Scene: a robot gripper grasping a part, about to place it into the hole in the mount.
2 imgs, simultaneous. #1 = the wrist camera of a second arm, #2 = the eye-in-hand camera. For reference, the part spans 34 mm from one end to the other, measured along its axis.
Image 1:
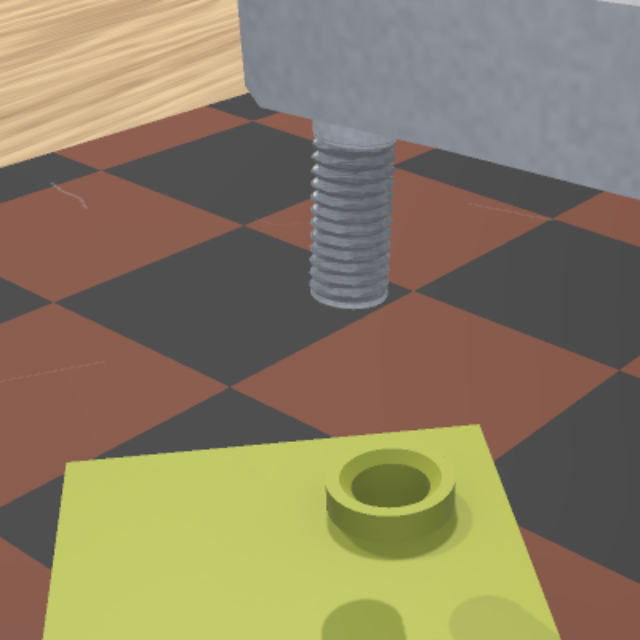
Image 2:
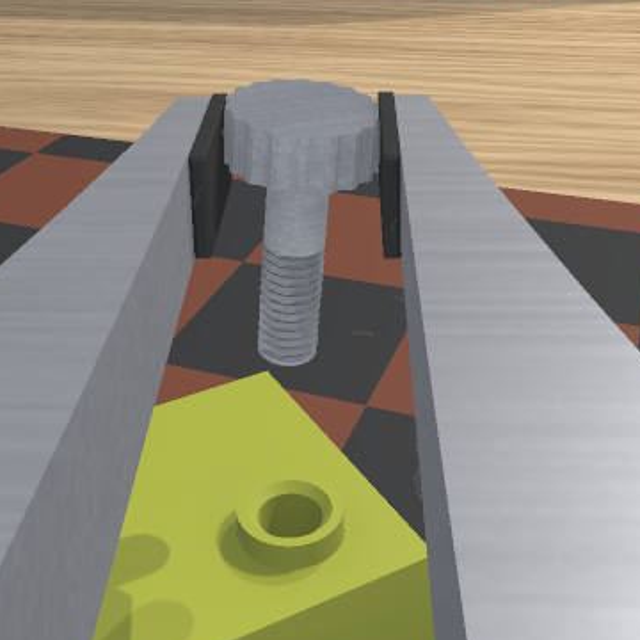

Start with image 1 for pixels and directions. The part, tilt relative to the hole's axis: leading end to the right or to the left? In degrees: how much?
4° left

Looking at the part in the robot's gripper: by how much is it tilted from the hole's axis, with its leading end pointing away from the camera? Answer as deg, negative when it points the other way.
-4

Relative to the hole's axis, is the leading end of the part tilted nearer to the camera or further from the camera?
Nearer
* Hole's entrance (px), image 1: [390, 477]
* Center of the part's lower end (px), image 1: [348, 294]
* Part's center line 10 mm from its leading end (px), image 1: [352, 197]
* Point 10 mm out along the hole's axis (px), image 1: [388, 399]
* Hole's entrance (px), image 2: [290, 507]
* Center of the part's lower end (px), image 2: [286, 349]
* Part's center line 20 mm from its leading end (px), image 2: [296, 212]
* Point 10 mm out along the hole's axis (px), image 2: [287, 443]
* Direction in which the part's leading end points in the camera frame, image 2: [-0.06, 0.94, 0.32]
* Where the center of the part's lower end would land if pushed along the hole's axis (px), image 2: [291, 487]
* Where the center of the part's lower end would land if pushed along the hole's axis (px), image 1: [356, 469]
